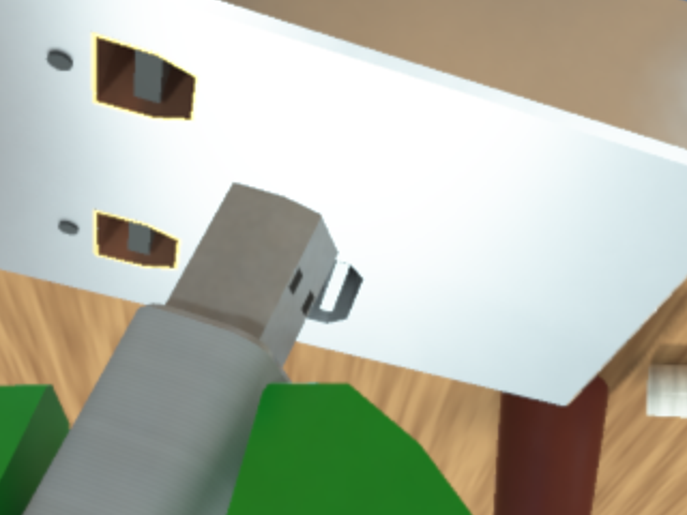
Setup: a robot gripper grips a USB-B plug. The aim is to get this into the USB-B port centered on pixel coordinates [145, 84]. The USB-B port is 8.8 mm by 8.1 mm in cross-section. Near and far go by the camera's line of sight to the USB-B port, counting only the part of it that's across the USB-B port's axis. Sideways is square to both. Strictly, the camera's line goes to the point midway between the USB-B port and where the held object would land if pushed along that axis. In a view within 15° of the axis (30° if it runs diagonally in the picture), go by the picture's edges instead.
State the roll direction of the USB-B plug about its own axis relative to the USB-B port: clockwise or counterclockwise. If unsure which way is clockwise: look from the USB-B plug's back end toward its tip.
counterclockwise

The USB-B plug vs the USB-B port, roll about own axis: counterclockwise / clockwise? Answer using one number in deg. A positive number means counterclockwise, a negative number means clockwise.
23

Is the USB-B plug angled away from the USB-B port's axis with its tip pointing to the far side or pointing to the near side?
near side

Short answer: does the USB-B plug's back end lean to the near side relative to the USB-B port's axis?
no

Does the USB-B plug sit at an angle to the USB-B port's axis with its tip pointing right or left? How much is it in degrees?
right, 12 deg

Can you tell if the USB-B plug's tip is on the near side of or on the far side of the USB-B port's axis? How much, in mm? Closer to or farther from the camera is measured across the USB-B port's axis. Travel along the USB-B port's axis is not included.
near side, 6.4 mm

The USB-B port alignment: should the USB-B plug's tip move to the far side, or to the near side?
far side
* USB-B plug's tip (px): (290, 219)
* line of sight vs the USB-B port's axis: 54 deg
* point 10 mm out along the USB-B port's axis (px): (114, 179)
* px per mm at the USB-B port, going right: 12.8
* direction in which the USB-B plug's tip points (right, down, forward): [0.33, -0.87, 0.36]
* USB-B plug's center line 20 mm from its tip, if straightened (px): (235, 450)
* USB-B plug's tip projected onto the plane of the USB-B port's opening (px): (320, 94)
